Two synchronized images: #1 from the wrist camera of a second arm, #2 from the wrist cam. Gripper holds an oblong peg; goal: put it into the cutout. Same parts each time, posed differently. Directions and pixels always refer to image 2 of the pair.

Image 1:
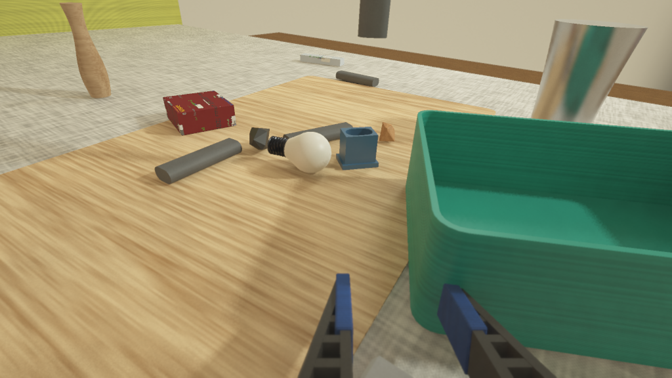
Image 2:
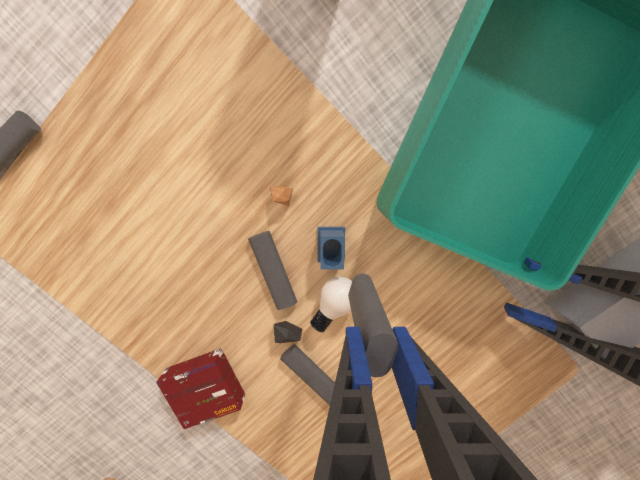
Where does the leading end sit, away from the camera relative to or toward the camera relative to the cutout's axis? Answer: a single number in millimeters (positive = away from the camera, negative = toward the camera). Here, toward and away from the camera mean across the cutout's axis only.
+2.8
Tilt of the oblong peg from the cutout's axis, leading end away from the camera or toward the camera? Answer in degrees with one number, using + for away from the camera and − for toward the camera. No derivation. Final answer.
0
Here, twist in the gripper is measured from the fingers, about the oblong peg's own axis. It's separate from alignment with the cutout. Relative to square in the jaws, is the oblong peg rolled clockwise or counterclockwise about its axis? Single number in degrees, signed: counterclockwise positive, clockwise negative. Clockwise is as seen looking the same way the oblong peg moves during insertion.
-15
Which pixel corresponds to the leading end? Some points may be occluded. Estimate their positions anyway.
(360, 289)
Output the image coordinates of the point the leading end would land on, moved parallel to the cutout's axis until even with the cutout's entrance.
(349, 253)
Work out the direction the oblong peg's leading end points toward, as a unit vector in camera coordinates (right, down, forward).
[0.00, -0.24, 0.97]

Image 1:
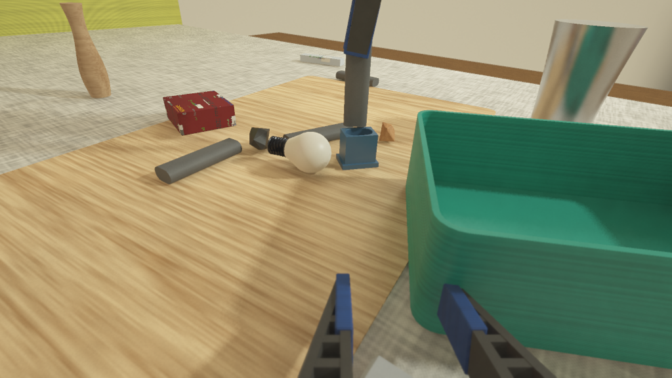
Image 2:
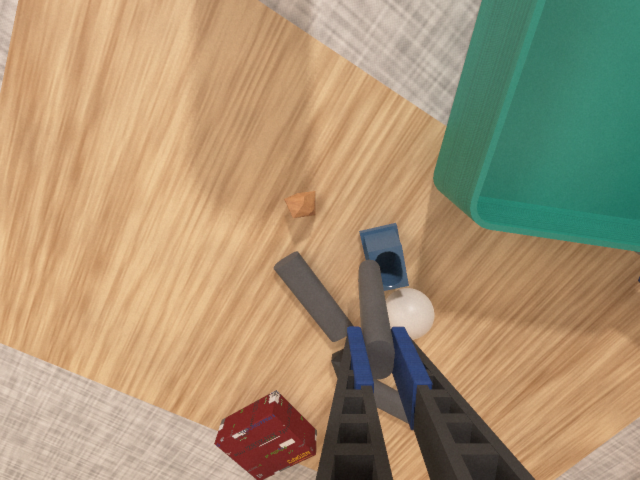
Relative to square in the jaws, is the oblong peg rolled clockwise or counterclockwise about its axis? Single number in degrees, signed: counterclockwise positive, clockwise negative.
0
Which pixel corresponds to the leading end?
(368, 275)
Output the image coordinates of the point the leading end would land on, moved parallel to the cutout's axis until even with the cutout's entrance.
(368, 273)
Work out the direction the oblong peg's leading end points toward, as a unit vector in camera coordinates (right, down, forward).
[0.07, -0.40, 0.91]

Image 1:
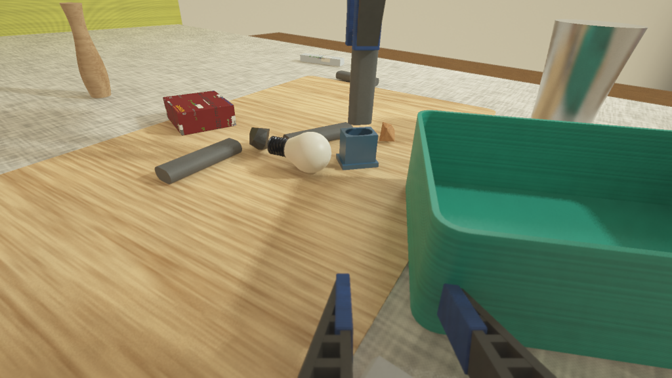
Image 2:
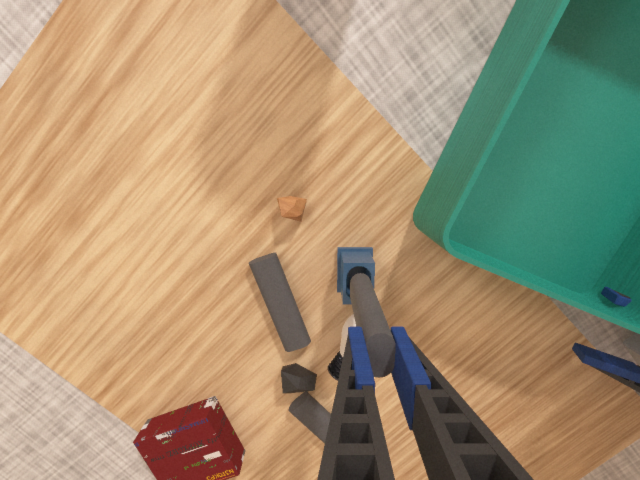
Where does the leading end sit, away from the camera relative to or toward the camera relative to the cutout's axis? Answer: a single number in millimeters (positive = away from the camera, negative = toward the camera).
0.0
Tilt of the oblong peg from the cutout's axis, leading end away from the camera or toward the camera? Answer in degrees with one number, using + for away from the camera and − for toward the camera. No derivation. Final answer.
0
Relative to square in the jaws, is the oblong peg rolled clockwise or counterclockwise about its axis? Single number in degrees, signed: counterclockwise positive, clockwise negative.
0
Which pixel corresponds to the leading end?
(360, 289)
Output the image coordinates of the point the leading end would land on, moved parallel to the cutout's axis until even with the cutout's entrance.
(358, 284)
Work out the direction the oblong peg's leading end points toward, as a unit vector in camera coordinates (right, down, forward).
[0.00, -0.24, 0.97]

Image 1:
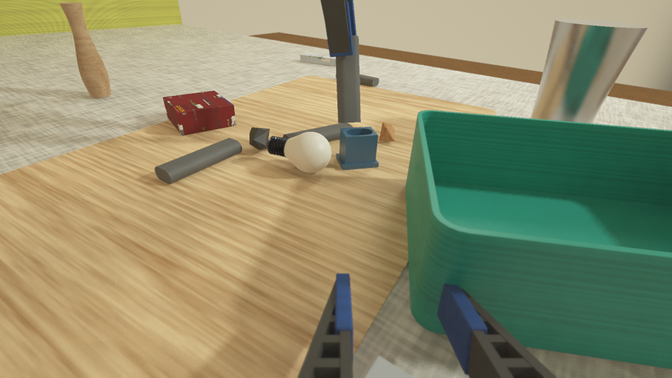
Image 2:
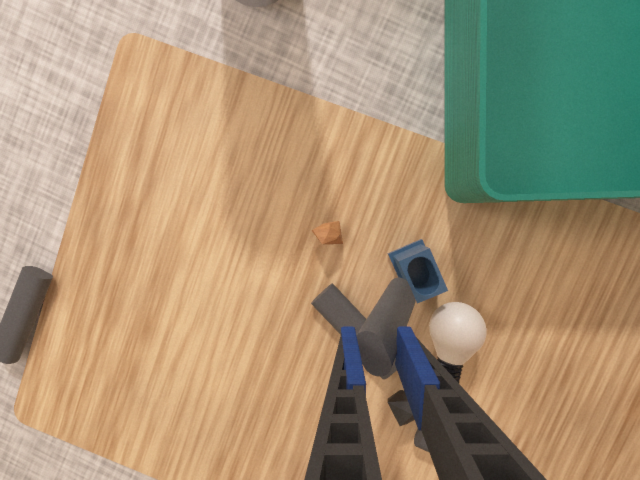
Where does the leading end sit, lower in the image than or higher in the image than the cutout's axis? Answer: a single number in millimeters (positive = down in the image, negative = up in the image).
+8.8
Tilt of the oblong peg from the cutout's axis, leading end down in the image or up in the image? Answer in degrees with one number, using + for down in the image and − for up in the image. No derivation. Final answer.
-8
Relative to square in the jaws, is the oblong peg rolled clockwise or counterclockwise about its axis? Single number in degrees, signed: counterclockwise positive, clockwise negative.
+26
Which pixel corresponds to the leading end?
(402, 293)
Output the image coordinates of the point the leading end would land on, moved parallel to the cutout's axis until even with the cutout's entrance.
(401, 292)
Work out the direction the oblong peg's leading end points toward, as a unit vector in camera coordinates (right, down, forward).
[0.38, -0.21, 0.90]

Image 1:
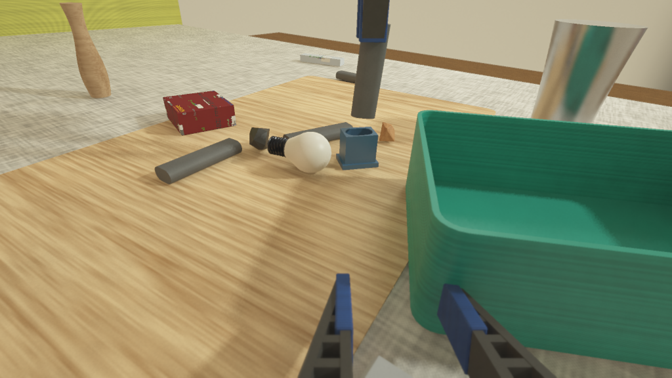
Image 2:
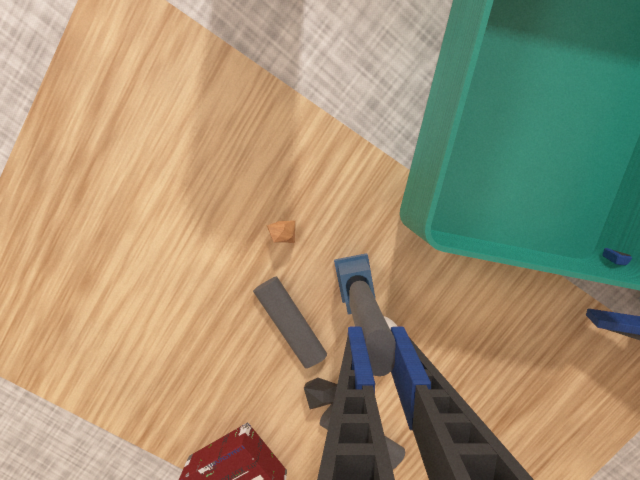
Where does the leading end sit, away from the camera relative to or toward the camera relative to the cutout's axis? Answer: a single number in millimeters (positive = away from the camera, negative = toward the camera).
-2.2
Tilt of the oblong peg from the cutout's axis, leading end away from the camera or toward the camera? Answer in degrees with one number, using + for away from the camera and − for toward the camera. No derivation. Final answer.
+4
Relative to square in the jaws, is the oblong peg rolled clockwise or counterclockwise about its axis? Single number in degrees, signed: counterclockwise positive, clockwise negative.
0
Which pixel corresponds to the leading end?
(359, 296)
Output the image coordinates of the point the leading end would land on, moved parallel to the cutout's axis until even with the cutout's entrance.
(357, 289)
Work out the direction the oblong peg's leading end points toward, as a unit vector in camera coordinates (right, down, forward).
[0.00, -0.16, 0.99]
